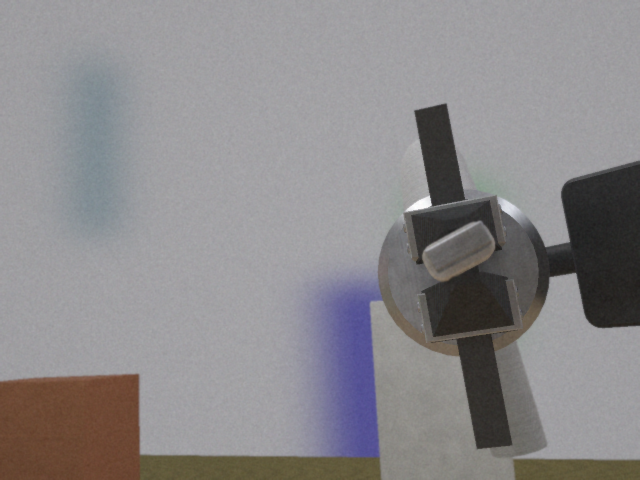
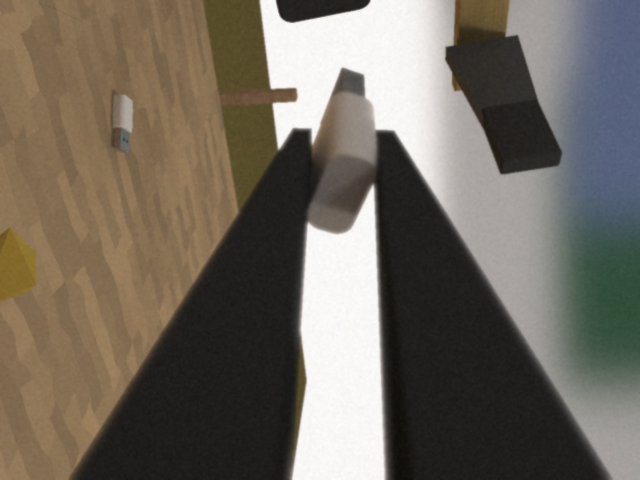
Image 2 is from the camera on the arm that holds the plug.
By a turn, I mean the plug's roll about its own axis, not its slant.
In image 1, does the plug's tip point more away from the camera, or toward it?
Toward

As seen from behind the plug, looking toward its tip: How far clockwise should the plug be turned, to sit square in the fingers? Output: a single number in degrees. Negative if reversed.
-18.5

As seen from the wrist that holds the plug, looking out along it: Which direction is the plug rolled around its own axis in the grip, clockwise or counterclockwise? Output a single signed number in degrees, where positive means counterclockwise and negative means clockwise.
-18.5

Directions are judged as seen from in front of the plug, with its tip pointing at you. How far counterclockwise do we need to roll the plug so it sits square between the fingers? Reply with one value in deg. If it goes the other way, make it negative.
-18.5

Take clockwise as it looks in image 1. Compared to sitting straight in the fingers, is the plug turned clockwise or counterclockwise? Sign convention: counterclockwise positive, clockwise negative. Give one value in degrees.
18.5

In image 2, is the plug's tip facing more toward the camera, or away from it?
Away
